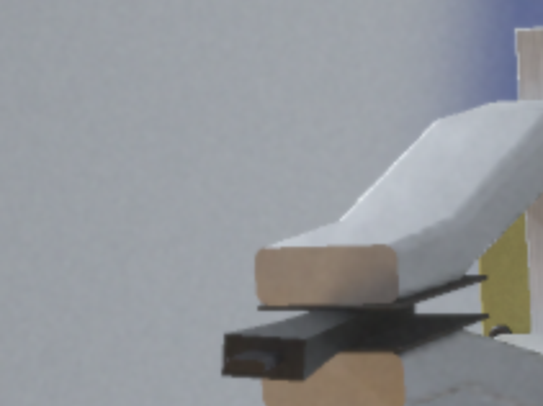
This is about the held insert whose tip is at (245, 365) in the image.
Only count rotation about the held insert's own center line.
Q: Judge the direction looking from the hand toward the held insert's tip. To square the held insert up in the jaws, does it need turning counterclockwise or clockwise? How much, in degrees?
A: Clockwise, 6.2 deg
